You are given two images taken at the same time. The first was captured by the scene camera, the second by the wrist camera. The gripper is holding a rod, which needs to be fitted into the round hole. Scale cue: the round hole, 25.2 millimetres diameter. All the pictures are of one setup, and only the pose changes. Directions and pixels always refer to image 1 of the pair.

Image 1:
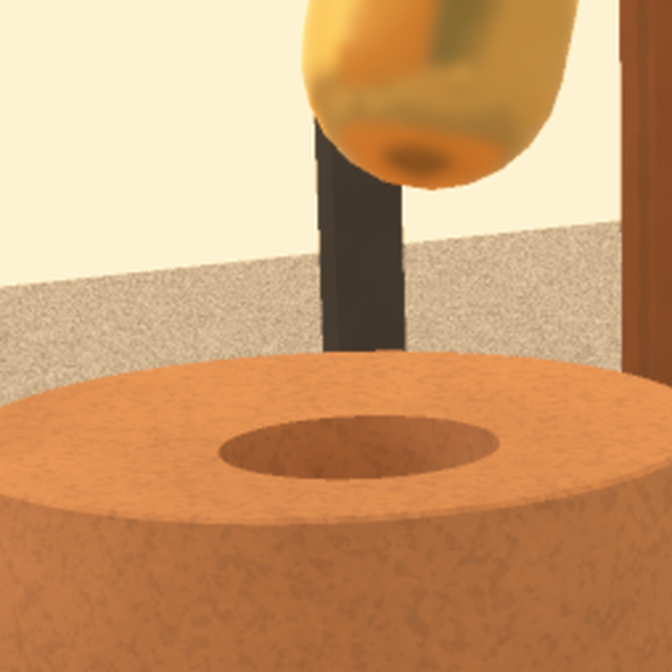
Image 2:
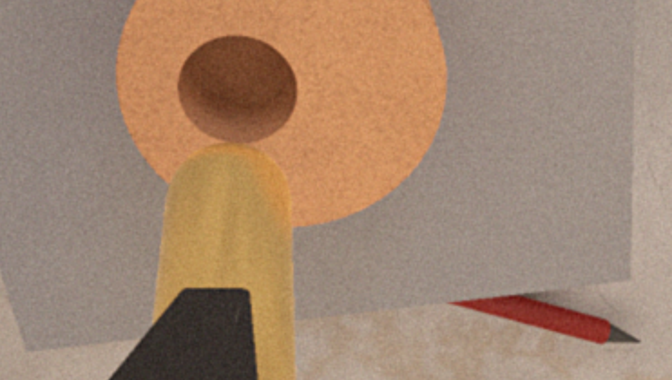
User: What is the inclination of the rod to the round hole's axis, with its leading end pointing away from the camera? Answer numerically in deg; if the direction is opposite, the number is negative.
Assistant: -6
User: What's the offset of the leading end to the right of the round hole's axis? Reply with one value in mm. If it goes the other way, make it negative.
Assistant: 5

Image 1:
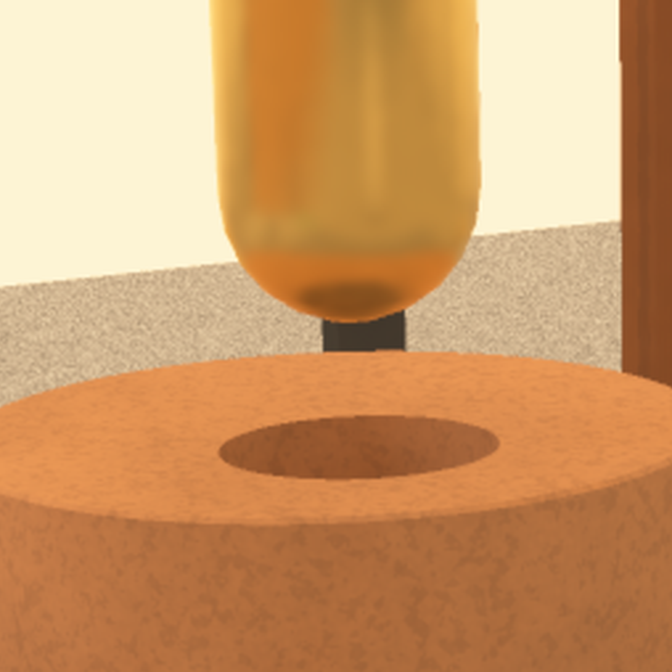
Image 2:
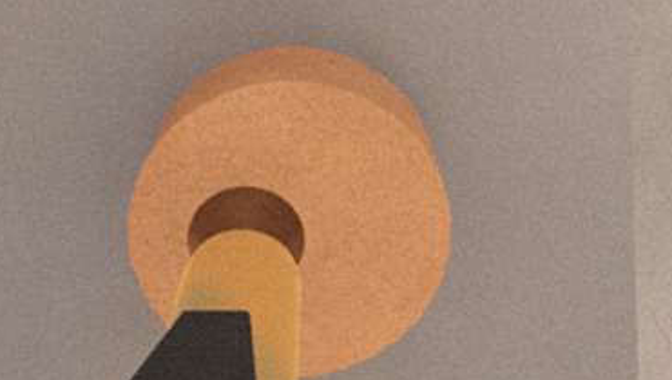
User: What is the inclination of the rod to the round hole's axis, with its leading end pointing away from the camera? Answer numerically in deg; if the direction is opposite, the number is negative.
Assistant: 0
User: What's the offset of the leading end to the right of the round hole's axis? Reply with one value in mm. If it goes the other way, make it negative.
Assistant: 0

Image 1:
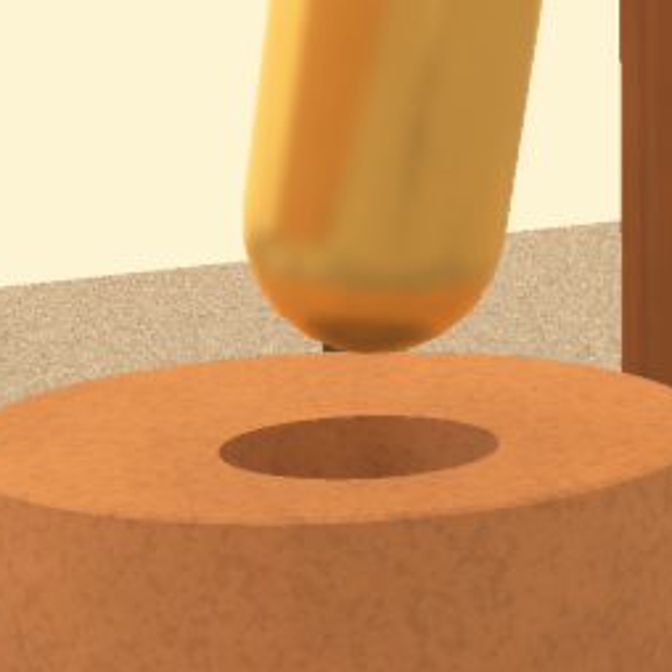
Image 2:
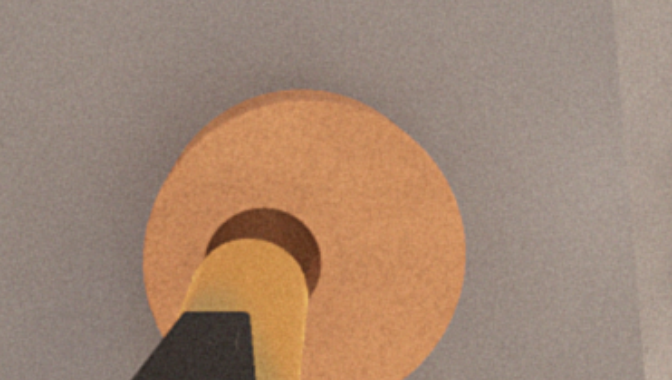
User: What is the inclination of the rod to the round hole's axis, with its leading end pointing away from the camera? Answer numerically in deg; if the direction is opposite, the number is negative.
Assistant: 3
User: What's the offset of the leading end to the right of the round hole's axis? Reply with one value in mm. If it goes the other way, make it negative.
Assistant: 0

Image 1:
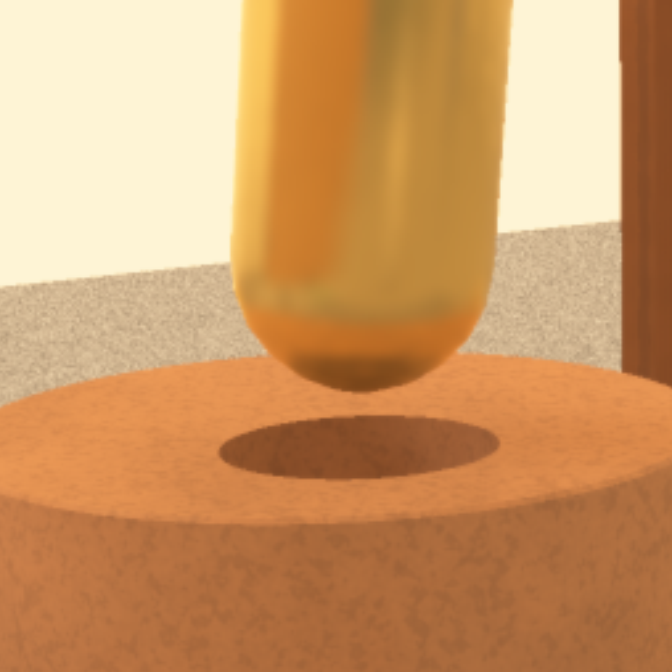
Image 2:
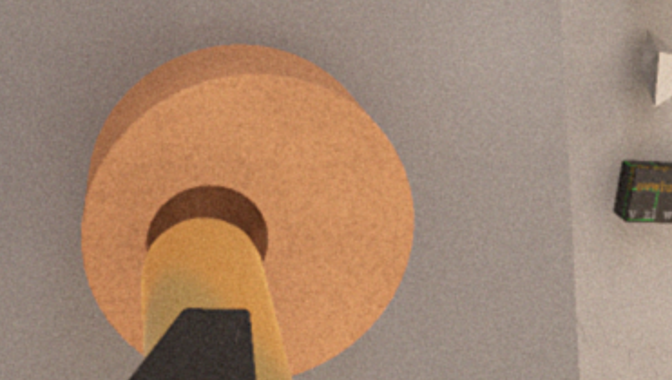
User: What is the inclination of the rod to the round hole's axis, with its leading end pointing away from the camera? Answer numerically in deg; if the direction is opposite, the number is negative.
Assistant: -1
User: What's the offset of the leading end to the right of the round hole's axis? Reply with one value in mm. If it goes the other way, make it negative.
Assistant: 0

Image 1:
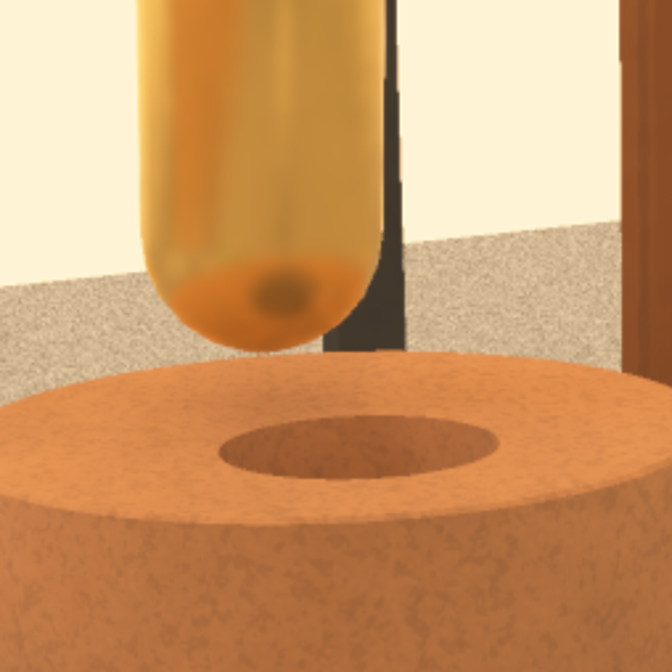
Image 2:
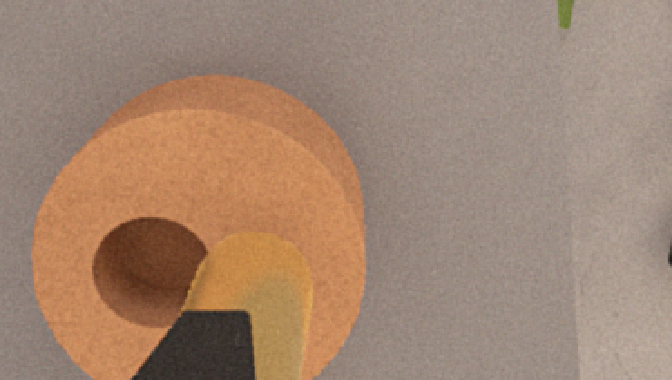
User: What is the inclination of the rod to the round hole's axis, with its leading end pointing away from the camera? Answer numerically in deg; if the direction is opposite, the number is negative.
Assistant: 1
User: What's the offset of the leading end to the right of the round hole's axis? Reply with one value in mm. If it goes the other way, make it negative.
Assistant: -9

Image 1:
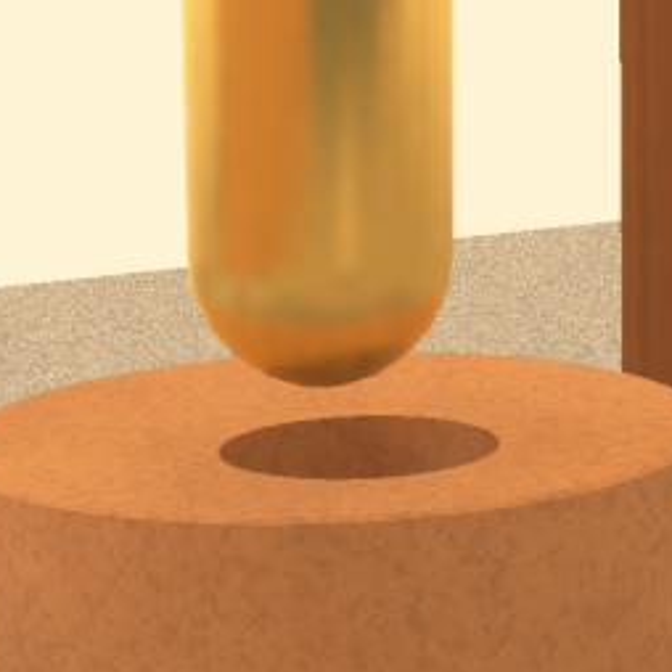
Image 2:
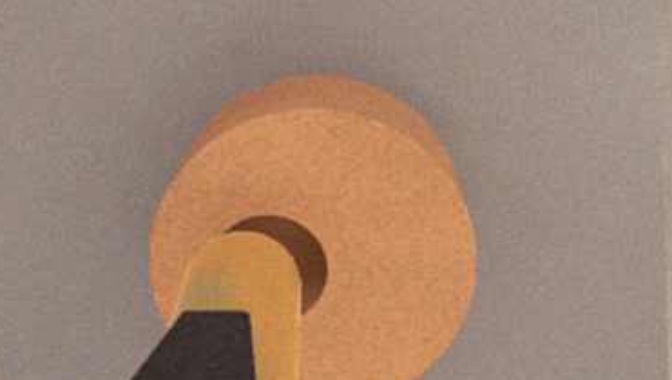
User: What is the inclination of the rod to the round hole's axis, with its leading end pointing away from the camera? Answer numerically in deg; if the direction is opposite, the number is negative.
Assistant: -2
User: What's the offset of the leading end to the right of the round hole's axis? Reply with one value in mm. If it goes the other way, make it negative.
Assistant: -3
